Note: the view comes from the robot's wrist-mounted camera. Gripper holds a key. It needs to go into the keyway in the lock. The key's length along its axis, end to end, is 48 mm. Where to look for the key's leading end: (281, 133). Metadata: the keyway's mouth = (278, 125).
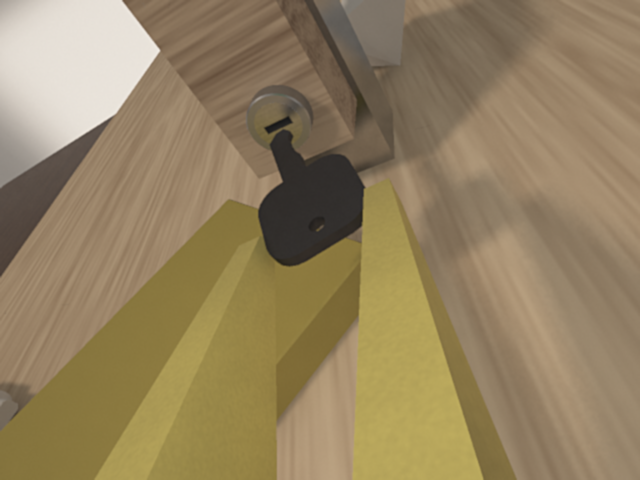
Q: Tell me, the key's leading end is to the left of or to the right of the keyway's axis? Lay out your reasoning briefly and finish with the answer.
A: Tip at (281, 133), keyway at (278, 125)
Gap along the axis ≈ 5.9 mm
Pushed straight in, it lands at (284, 123)
Its miss has a component of 5.3 px to the right
Scale that way ≈ 3.49 px/mm
Offset = 5.3 / 3.49 = 1.5 mm
=> right
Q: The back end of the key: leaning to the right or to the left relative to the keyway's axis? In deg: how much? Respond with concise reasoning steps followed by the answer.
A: Tip at (281, 133)
30 mm back along its center line: (306, 194)
If it were straight, that would be at (261, 202)
The difference has a component of 40.0 px to the right
At about 4.31 px/mm, that's 40.0 / 4.31 = 9.3 mm
Its back end leans asin(9.3 / 30) = 18° that way, so its tip points to the left
=> right, 18 degrees
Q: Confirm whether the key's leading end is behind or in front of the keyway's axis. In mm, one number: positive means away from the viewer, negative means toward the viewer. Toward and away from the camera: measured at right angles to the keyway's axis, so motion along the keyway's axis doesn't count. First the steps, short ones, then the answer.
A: Tip at (281, 133), keyway at (278, 125)
Gap along the axis ≈ 5.9 mm
Pushed straight in, it lands at (284, 123)
Its miss has a component of 3.9 px toward the viewer
Scale that way ≈ 3.0 px/mm
Offset = 3.9 / 3.0 = 1.3 mm
=> -1.3
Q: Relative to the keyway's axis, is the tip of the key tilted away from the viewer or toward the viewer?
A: away
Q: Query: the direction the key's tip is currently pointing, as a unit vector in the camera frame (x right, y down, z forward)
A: [-0.25, -0.64, 0.73]
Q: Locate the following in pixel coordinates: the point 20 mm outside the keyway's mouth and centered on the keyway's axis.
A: (266, 164)
